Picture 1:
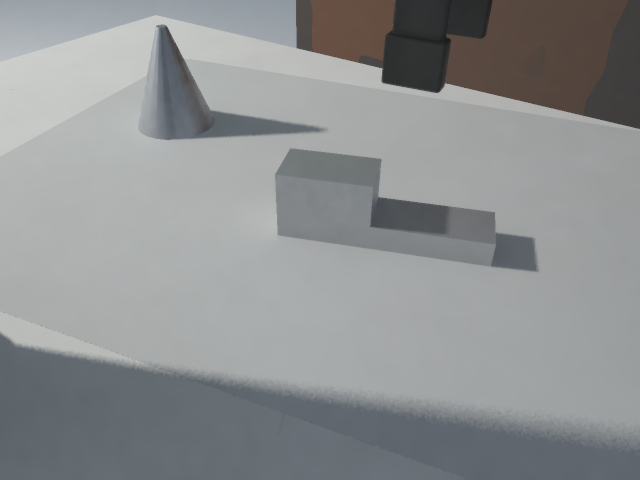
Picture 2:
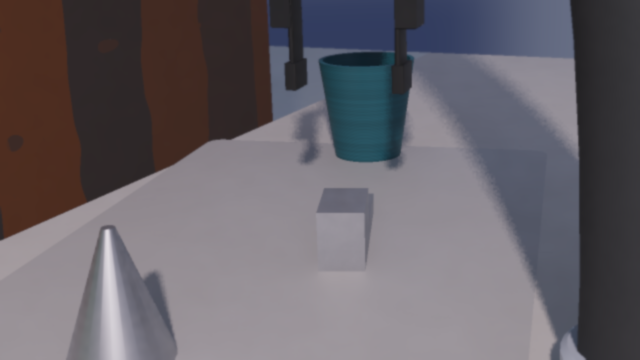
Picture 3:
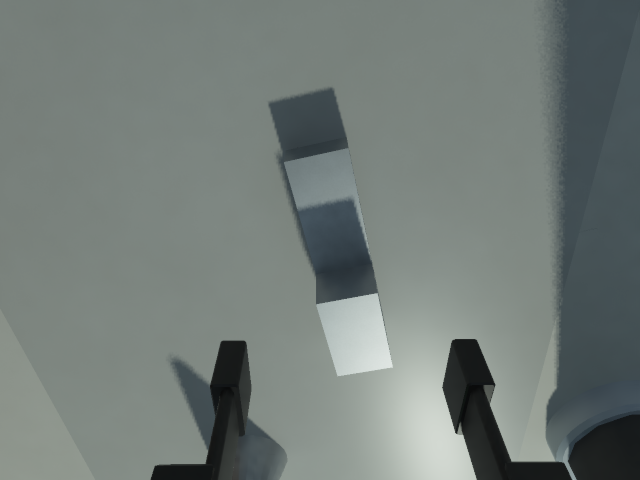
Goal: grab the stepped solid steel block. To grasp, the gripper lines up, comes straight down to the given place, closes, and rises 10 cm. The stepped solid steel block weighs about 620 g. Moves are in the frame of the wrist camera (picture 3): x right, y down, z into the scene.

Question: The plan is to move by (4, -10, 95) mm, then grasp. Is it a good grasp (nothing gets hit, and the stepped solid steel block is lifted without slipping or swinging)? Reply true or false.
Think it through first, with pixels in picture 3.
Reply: Open fingertips: (284, 297) and (404, 297)
Their height above the table: 13 mm
Way in: clear.
The fingers overlap it by 25 mm from their tips.
Width at the pads: 32 mm
Once gripped, the pads press on it head-on.
Weight: about 620 g
Center of mass: (346, 280), 13 mm horizontally from the middle of where it's gripped
The pads can hold that.
Answer: true

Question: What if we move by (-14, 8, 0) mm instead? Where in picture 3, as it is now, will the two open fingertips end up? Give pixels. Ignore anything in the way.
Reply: (205, 390) and (402, 388)
